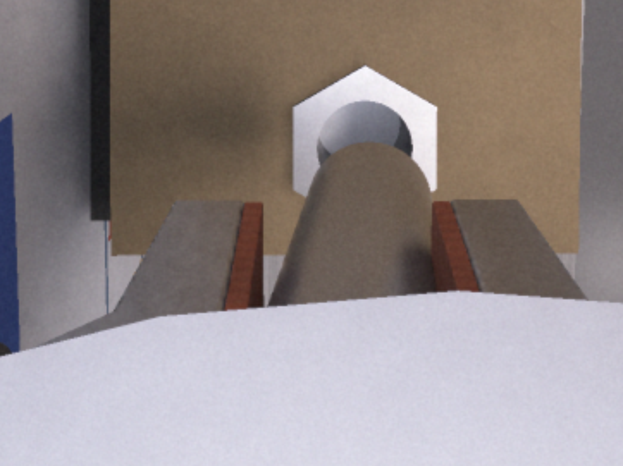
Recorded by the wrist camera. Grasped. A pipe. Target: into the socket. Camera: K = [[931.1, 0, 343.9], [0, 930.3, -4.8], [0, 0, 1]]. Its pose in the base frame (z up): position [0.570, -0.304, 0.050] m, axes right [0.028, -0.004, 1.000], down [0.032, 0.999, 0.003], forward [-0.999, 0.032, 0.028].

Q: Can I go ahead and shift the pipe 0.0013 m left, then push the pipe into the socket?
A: Not yet. That move goes the wrong way. Tilt the pipe's tail end 6° right and 5° up in the image, pivoting on its leading end. Shift the pipe 0.0013 m right. Then slide it straight in.
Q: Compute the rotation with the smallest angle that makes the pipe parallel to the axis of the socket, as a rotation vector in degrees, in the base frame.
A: [0, -6, -5]
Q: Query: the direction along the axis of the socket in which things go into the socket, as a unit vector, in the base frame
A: [-1.00, 0.00, 0.00]
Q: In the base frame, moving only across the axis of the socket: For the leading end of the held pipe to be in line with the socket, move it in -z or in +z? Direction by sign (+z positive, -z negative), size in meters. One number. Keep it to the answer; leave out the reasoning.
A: +0.0013
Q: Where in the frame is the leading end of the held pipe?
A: (370, 202)
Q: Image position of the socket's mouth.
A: (364, 148)
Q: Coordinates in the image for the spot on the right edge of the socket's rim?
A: (412, 148)
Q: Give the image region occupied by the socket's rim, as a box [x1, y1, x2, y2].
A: [317, 101, 412, 195]
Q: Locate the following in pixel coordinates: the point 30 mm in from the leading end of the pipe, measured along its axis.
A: (357, 290)
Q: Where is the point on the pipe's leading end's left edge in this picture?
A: (308, 200)
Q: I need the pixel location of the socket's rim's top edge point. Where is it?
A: (364, 100)
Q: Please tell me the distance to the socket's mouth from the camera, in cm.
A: 17.8 cm
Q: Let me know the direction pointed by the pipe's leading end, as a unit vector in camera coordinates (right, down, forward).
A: [0.08, -0.11, 0.99]
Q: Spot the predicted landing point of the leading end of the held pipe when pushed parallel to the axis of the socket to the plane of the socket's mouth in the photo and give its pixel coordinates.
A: (357, 146)
